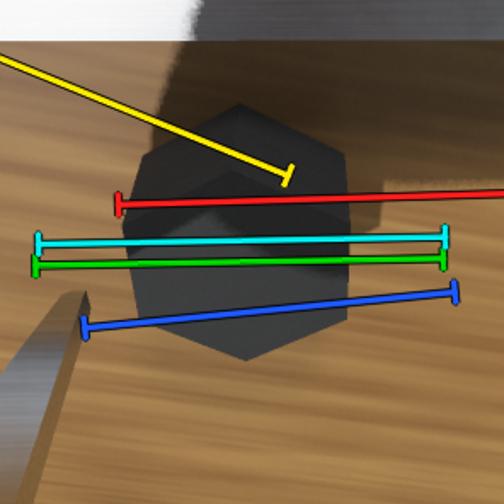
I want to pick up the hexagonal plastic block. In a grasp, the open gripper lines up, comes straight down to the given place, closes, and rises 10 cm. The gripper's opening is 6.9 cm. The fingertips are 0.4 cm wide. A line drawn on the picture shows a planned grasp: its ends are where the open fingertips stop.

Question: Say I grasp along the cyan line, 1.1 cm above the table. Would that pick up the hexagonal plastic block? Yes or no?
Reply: Yes
